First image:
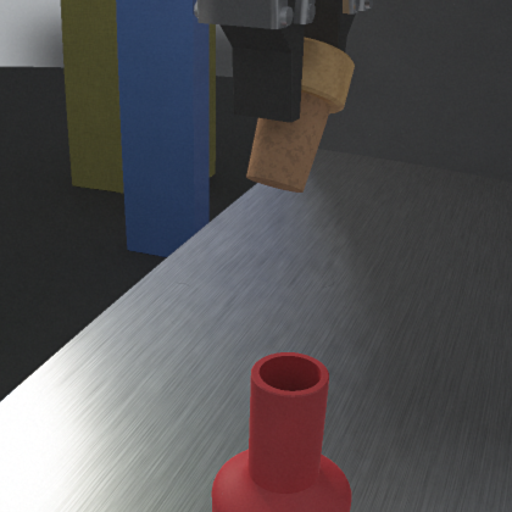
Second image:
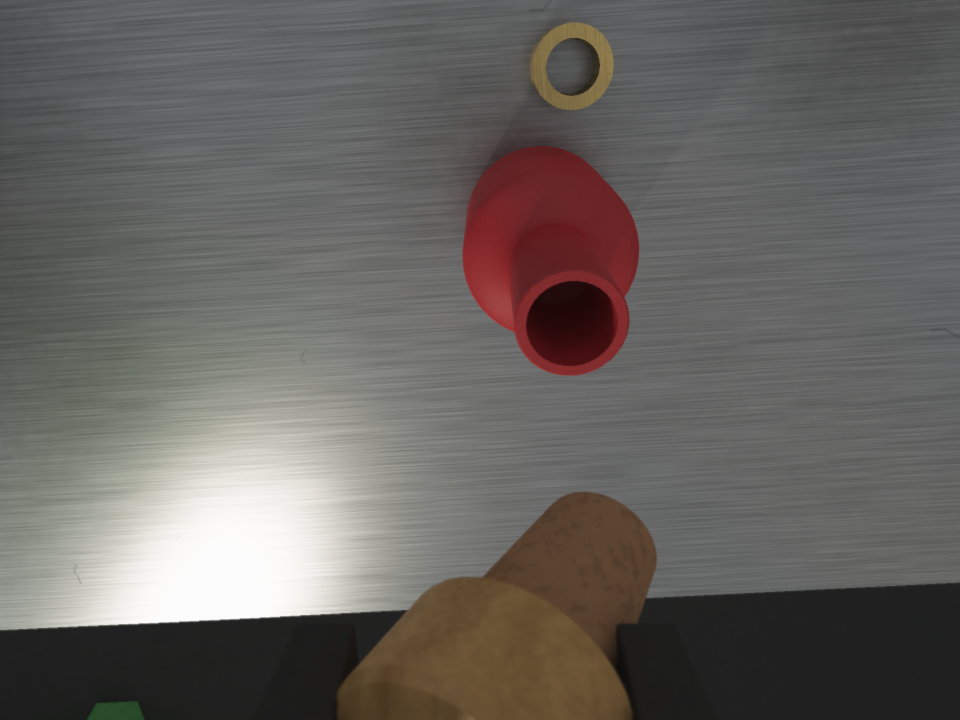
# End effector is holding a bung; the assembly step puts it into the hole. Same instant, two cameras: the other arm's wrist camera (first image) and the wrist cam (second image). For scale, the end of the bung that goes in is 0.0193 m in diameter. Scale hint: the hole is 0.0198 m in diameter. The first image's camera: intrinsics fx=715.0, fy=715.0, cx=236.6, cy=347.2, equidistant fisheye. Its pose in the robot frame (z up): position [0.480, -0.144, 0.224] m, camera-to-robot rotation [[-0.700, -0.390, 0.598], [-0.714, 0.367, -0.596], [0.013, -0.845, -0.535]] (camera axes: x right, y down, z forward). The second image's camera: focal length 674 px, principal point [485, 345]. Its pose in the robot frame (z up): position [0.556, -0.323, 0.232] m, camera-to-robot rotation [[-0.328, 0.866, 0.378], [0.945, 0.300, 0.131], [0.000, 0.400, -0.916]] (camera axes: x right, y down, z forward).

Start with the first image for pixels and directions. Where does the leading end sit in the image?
[274, 184]

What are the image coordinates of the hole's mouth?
[290, 372]

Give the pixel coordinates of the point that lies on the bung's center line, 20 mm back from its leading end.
[292, 118]

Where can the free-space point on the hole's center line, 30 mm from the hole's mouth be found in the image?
[295, 288]

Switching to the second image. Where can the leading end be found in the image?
[597, 544]

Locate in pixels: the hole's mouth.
[571, 324]

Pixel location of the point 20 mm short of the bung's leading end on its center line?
[538, 641]

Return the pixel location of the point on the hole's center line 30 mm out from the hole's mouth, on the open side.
[591, 388]

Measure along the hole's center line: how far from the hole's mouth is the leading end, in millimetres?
60 mm

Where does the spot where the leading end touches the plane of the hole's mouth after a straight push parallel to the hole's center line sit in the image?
[556, 363]

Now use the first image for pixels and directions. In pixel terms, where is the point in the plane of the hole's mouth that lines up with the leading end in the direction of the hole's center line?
[267, 360]

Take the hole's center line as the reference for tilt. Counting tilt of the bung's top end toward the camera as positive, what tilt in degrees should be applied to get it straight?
26°

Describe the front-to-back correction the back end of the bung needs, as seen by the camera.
Leaning toward the camera

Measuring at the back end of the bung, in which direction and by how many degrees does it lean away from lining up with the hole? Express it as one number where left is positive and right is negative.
-12°

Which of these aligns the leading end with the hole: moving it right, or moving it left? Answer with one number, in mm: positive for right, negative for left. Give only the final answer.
7

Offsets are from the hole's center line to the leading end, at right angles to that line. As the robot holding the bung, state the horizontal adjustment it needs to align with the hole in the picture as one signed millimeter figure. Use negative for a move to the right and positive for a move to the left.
-7 mm

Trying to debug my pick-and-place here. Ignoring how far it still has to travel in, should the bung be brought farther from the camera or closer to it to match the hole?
Closer

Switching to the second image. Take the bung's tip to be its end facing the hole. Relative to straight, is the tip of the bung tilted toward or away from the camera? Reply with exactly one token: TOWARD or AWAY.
AWAY

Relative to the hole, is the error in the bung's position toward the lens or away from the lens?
Away from the lens
